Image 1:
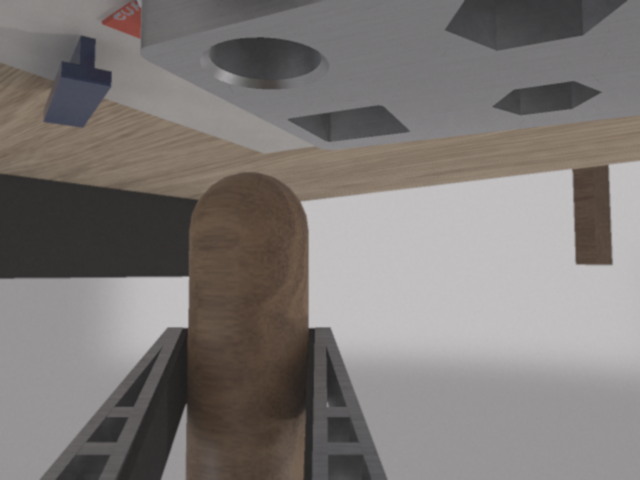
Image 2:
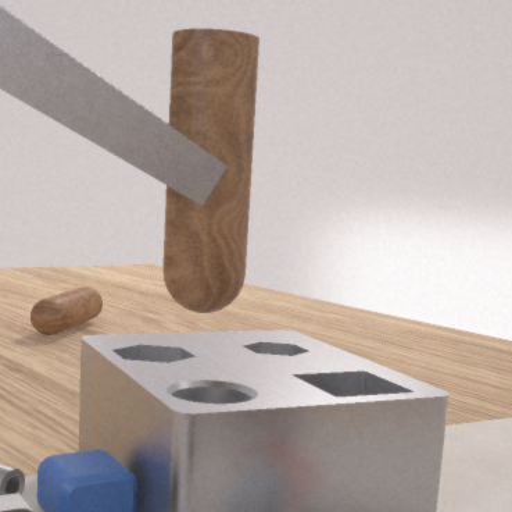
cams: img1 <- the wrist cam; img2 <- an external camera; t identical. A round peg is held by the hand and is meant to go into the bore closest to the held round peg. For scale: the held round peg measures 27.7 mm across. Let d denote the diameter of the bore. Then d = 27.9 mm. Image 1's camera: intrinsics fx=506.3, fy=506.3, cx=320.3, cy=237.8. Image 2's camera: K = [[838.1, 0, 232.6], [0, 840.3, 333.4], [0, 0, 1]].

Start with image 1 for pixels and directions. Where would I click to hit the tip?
(250, 174)

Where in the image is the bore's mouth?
(265, 66)

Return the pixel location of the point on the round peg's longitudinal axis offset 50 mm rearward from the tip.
(248, 388)

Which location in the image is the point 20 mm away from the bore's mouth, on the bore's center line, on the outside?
(265, 145)

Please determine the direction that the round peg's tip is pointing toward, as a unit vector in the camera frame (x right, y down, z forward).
[0.00, -1.00, 0.07]

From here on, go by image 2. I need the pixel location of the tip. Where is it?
(202, 311)

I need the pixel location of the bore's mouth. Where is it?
(212, 391)

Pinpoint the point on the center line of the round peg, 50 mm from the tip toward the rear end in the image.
(209, 160)

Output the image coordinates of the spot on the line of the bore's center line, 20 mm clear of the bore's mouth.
(215, 334)

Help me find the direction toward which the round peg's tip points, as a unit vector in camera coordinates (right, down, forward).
[-0.06, 0.98, 0.19]

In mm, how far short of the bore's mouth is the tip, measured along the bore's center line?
28 mm

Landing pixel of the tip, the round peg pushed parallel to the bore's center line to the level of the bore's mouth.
(198, 392)

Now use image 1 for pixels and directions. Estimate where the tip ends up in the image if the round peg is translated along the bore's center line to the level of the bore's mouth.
(251, 58)

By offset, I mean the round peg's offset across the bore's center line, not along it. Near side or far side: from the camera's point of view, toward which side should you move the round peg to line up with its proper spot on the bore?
Far side

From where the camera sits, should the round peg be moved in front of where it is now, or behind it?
behind

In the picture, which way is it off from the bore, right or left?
left

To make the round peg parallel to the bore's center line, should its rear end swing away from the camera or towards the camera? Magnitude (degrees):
0 deg

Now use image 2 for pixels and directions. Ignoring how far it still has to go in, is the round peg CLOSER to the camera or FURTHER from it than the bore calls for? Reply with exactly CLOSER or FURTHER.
CLOSER

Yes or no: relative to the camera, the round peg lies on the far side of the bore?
No
